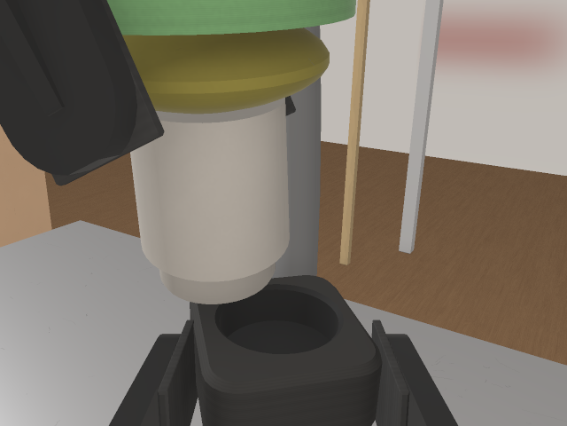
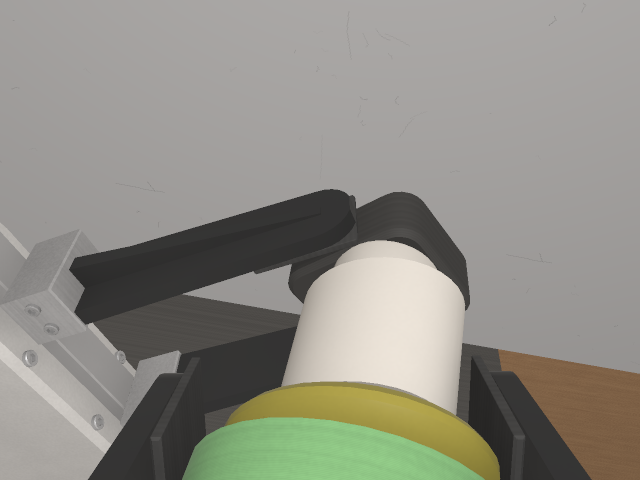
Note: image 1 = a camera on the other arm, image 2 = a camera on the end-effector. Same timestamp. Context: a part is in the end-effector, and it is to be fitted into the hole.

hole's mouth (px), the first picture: (279, 315)
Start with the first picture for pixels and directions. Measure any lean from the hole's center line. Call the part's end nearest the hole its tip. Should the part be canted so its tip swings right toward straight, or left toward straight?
Left
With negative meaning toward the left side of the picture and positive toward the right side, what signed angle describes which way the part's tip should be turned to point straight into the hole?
-3°
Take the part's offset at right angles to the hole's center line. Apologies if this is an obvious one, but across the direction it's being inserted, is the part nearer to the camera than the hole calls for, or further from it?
further
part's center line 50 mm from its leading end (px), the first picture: (202, 49)
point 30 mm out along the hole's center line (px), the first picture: (283, 190)
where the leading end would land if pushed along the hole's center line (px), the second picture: (387, 256)
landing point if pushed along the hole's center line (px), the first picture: (219, 301)
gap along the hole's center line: 8 mm
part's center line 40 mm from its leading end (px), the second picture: (360, 424)
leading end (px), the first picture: (218, 271)
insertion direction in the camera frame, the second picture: [0.10, -0.68, 0.73]
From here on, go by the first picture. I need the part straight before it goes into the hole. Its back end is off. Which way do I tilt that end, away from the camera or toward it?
Away from the camera.
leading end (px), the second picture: (387, 279)
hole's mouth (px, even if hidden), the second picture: (384, 297)
